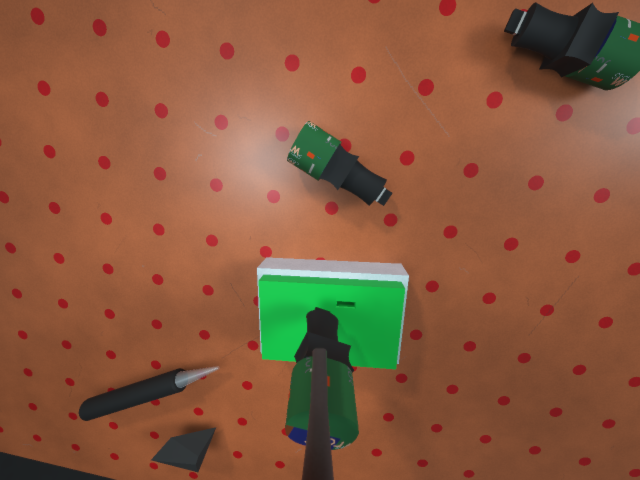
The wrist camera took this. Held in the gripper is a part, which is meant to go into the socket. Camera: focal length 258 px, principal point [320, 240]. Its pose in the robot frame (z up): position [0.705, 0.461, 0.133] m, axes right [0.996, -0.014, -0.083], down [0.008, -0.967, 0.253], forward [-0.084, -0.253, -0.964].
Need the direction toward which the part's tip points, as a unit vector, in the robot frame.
[-0.07, 0.18, -0.98]
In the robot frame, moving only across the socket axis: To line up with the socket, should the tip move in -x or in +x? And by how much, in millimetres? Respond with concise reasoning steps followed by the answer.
Move right ≈ 10.3 mm, along [1.00, -0.05, 0.00]
Move away from the camera ≈ -0.6 mm, along [-0.05, -1.00, 0.00]
x: 10.3 × 1.0 + -0.6 × -0.05 = 10.3 mm
=> +x, 10.3 mm
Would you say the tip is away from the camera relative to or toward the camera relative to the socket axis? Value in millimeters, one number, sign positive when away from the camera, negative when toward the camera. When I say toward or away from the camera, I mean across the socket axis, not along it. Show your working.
Tip at [322, 310], socket at [345, 304]
Gap along the axis ≈ 5.5 mm
Pushed straight in, it lands at [323, 304]
Its miss has a component of 1.2 px away from the camera
Scale that way ≈ 1.94 px/mm
Offset = 1.2 / 1.94 = 0.6 mm
=> +0.6
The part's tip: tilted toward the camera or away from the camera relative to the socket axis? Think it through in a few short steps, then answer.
If it were straight, the part would be seen about 30° from end-on
It's seen about 40° from end-on
Its rear end leans 40 - 30 = 10° away from the camera, so its tip points toward the camera
=> toward
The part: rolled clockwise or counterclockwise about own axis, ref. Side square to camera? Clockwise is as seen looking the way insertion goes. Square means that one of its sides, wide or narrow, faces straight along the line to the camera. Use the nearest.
clockwise
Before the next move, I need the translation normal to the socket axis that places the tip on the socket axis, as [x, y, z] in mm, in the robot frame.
[10.4, 0.1, 0.0]
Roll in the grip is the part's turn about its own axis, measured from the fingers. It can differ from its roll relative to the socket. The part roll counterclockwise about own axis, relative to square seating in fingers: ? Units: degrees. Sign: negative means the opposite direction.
-22
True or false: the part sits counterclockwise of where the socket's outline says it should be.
False.
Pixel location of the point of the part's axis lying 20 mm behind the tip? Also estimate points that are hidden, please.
[322, 345]
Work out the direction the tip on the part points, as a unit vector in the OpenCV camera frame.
[0.01, -0.43, 0.90]
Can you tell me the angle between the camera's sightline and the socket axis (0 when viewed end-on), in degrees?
29 degrees
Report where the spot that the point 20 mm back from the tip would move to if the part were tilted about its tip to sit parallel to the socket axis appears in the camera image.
[318, 337]
